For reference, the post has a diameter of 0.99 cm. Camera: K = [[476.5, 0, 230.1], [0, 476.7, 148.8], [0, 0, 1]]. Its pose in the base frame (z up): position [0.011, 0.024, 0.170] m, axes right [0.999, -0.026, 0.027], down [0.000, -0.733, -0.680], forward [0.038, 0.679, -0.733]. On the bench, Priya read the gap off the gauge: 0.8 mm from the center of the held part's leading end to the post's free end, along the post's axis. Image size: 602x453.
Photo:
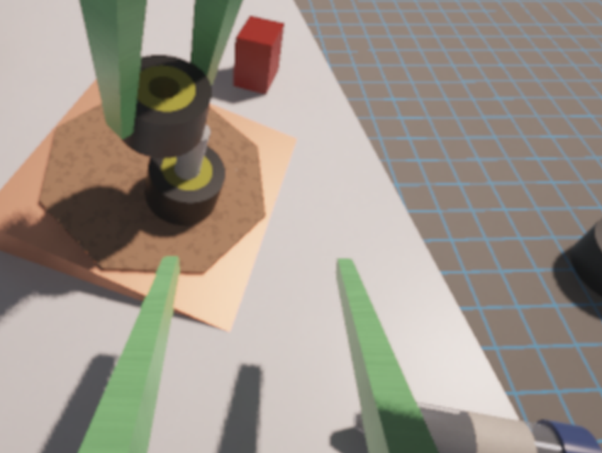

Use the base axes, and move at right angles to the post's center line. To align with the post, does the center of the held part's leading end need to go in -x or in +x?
+x
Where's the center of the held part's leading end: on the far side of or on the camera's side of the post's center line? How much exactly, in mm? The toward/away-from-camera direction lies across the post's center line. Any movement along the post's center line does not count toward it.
camera's side, 1.9 mm
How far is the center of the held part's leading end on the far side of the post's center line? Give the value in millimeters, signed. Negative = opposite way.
-1.9
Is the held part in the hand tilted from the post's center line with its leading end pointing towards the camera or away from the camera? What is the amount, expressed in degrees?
away, 2°
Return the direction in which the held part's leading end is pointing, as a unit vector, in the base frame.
[-0.15, 0.10, -0.98]
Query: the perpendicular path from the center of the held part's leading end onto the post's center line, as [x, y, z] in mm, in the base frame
[12.5, 0.8, -2.2]
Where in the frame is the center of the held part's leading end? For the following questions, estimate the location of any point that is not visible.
[160, 124]
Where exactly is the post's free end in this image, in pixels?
[196, 128]
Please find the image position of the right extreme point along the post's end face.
[207, 130]
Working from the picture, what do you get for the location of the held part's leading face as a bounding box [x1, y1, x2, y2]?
[115, 91, 204, 159]
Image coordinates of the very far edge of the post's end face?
[198, 120]
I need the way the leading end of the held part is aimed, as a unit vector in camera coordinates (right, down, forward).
[-0.18, 0.60, 0.78]
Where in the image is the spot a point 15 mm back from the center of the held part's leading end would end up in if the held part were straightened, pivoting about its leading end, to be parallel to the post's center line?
[165, 93]
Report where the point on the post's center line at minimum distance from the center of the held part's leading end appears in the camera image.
[197, 127]
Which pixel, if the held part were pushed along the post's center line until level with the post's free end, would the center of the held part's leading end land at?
[160, 125]
